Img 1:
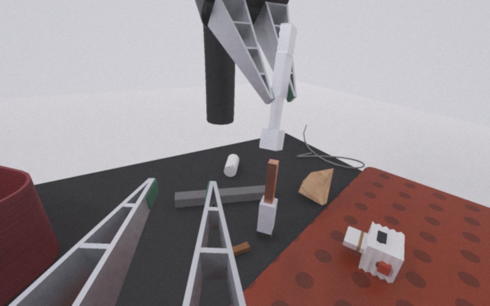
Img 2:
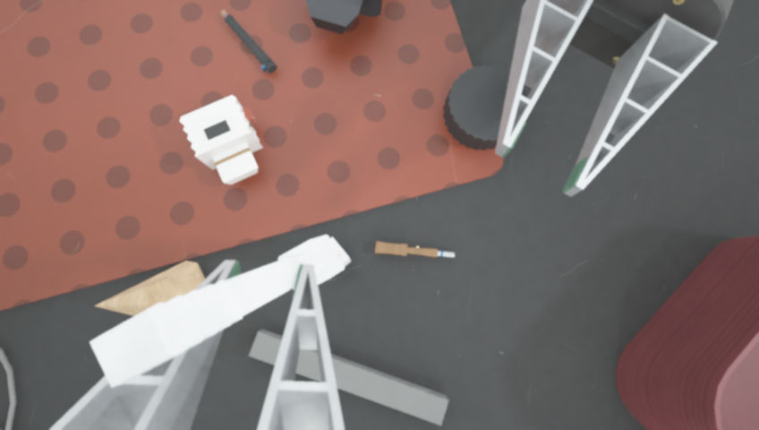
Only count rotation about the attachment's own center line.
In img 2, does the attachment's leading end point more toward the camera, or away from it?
away

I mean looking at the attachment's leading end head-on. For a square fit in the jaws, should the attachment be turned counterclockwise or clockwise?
counterclockwise

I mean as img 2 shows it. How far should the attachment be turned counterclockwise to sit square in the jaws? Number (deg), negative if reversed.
-31.4
